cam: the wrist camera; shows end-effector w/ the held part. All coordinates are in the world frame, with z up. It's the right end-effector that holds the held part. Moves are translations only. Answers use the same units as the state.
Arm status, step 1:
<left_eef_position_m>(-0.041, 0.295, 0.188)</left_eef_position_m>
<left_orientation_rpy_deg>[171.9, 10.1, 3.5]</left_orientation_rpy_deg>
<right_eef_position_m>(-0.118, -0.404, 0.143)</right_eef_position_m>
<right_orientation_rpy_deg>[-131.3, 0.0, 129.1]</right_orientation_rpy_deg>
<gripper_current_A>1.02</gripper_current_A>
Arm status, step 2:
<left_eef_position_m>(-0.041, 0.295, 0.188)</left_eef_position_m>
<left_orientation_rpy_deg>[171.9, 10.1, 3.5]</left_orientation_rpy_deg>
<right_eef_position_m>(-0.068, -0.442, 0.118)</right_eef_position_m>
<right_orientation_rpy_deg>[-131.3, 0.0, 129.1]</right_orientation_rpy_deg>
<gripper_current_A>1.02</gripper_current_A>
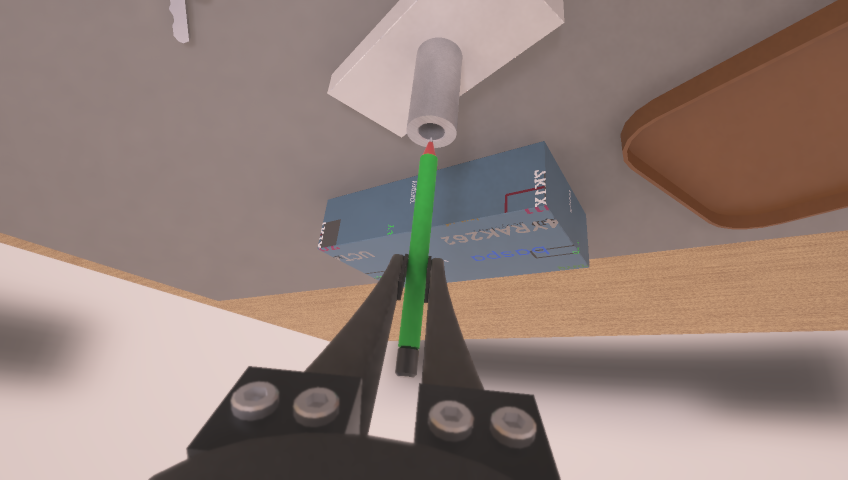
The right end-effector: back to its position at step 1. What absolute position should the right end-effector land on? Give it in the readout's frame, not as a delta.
(-0.118, -0.404, 0.143)
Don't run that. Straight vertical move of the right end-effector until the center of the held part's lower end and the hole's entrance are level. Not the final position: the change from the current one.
(0.000, 0.000, -0.001)
